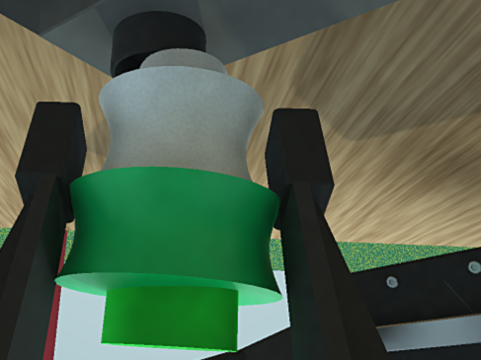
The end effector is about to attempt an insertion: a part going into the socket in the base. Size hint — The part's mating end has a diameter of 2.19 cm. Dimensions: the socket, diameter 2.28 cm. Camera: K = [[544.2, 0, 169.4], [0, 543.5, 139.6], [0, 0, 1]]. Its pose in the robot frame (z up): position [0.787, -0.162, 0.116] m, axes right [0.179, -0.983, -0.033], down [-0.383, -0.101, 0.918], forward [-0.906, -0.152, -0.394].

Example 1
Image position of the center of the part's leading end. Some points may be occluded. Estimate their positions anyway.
[183, 71]
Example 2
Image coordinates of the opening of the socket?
[157, 75]
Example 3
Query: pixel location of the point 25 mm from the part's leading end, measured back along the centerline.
[176, 165]
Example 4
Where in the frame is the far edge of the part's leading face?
[182, 90]
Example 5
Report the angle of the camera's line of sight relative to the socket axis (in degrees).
60.1
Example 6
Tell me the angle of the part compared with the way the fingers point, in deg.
21.4
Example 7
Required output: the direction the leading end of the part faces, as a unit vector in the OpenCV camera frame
[0.07, -0.92, 0.38]
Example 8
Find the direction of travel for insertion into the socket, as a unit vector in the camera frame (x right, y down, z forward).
[0.03, -0.92, 0.39]
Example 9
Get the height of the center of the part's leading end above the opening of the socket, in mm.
3
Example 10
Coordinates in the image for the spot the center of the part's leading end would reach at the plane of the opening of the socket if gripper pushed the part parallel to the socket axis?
[183, 62]
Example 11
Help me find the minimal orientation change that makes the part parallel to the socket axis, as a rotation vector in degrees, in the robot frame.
[2, 1, 0]
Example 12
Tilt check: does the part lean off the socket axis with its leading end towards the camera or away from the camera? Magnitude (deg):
0.8° towards
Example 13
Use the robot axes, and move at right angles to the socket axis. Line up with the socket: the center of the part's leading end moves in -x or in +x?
-x
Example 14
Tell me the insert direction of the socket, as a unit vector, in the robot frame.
[0.00, 0.00, -1.00]
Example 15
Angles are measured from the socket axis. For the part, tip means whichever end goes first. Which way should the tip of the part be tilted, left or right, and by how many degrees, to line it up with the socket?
Left, 2.1 degrees
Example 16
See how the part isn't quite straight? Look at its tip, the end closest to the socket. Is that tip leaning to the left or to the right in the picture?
Right
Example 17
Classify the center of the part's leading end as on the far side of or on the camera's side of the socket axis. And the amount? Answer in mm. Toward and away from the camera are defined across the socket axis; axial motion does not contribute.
7 mm to the camera's side
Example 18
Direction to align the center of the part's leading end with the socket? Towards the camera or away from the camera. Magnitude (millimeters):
7 mm away
